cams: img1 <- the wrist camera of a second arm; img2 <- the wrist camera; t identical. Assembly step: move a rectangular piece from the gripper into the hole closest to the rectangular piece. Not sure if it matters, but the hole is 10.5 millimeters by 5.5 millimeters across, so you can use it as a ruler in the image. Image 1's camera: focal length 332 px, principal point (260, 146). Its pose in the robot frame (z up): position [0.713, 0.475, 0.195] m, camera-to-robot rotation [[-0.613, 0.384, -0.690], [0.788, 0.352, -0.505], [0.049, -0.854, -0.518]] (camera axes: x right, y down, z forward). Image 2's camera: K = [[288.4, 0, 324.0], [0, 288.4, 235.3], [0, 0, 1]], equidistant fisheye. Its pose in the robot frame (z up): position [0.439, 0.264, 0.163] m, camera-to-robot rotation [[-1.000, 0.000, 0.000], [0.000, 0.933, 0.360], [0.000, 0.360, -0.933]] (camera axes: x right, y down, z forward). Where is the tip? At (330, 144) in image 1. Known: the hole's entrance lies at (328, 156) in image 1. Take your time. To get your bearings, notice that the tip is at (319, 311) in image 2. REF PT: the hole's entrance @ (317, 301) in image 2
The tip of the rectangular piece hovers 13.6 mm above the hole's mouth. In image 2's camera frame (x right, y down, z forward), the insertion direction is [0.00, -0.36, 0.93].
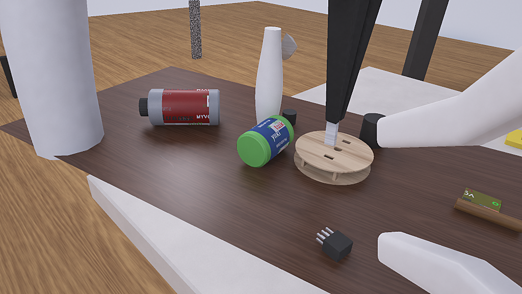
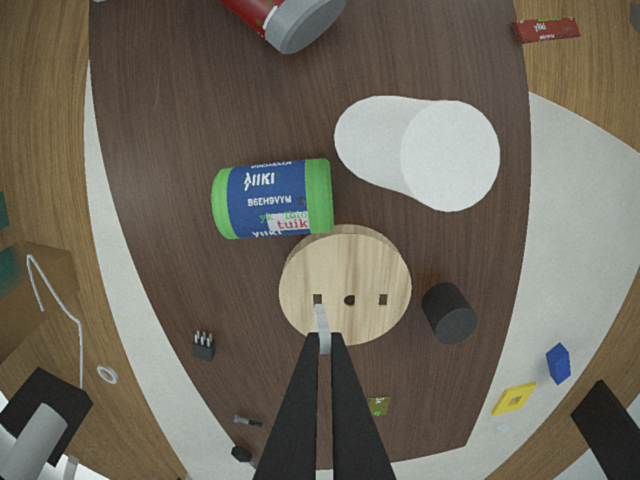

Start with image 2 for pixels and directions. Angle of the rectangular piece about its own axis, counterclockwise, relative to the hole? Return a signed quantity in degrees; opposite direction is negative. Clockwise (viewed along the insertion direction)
0

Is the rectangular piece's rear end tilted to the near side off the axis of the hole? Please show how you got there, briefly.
If it were straight, the rectangular piece would be seen about 36° from end-on
It's seen about 31° from end-on
Its rear end leans 36 - 31 = 5° to the near side, so its tip points to the far side
So: yes

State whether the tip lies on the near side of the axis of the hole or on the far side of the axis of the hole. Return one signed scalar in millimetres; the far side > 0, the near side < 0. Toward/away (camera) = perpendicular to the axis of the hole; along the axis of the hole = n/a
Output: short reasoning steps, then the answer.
Image 2: tip at (319, 311), hole at (317, 301)
Image 1: tip at (330, 144), hole at (328, 156)
Let g be the gap along the axis, d the offset away from image 2's camera, and s the offset to the right in image 2
s ≈ 1.2 mm
In image 2 it looks 6.2 mm out along the axis: 0.56 g + 0.83 d = 6.2
In image 1 it looks 12.5 mm out along the axis: 0.85 g - 0.22 d + 0.47 s = 12.5
Solving: g = 13.6 mm, d = -1.7 mm
So: -1.7

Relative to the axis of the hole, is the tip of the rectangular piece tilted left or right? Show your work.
Tip at (319, 311)
30 mm back along its center line: (325, 343)
If it were straight, that would be at (318, 347)
The difference has a component of 6.5 px right
At about 2.09 px/mm, that's 6.5 / 2.09 = 3.1 mm
Its rear end leans asin(3.1 / 30) = 6° that way, so its tip points left
So: left

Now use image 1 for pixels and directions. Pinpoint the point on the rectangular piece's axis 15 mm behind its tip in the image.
(331, 130)

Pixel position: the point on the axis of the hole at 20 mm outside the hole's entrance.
(332, 139)

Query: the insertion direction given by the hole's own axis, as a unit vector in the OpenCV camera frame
[-0.05, 0.85, 0.52]

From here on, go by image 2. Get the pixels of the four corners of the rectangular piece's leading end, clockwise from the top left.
(314, 304), (323, 303), (324, 319), (314, 319)

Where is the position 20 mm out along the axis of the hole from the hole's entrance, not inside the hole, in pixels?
(316, 321)

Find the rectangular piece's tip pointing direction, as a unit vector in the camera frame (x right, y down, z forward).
[-0.11, -0.26, 0.96]

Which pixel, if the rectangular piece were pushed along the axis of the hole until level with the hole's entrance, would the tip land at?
(319, 298)

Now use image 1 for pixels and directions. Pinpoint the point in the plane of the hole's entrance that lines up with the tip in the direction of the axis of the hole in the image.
(328, 155)

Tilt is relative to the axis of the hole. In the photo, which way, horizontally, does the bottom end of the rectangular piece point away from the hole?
Right

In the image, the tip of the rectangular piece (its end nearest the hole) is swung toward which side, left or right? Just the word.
right
